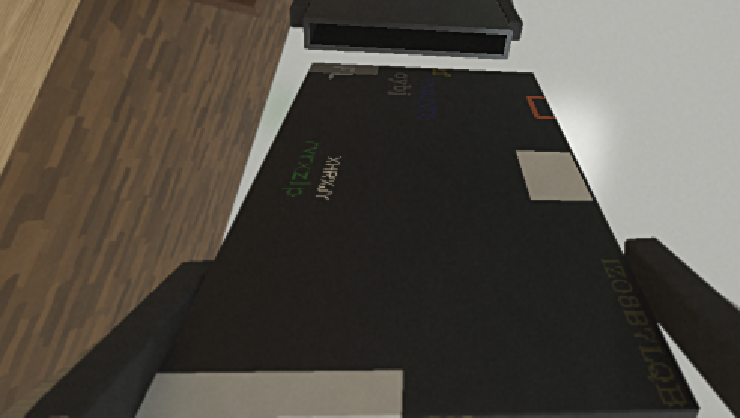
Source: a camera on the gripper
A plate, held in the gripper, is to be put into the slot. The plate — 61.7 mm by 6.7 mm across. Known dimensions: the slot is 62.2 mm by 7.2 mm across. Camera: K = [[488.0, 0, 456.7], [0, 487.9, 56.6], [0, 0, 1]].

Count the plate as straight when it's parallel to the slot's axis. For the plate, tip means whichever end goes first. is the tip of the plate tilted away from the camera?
yes
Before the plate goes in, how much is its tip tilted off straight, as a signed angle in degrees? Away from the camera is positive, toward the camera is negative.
+3°
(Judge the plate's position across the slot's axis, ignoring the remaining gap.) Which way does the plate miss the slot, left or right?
right
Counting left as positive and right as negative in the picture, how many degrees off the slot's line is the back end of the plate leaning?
2°
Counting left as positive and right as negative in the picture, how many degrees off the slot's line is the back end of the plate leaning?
2°
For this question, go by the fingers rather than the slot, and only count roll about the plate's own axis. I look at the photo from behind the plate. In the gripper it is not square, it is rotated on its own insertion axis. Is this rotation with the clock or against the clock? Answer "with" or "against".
with
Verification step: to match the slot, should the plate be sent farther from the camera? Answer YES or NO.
NO
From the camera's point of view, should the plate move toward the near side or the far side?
Toward the near side.
